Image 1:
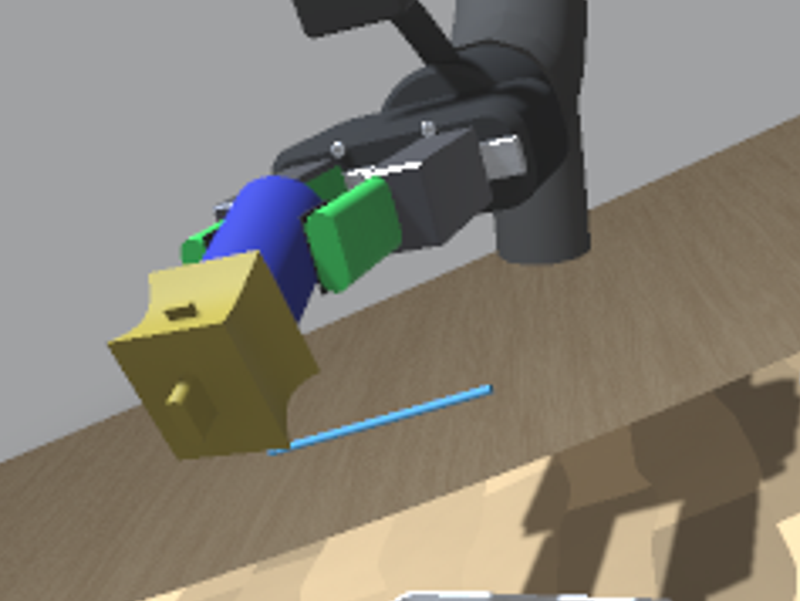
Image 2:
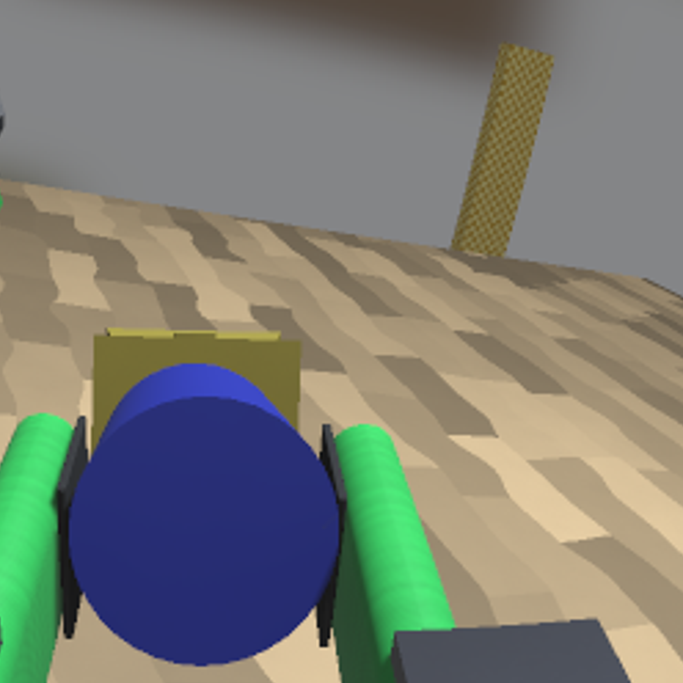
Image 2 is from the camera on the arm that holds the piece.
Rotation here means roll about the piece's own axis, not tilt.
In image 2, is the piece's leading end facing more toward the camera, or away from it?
Away
